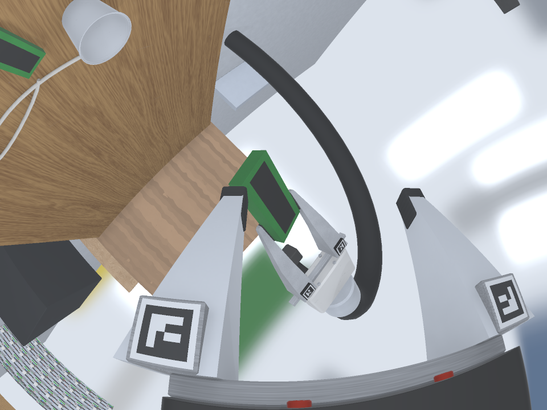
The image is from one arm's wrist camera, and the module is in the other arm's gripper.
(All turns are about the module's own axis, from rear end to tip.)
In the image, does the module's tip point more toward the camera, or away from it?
toward
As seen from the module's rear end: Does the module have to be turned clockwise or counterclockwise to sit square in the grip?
counterclockwise
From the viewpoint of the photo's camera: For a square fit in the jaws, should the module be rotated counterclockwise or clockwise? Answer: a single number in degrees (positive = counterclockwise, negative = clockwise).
-13
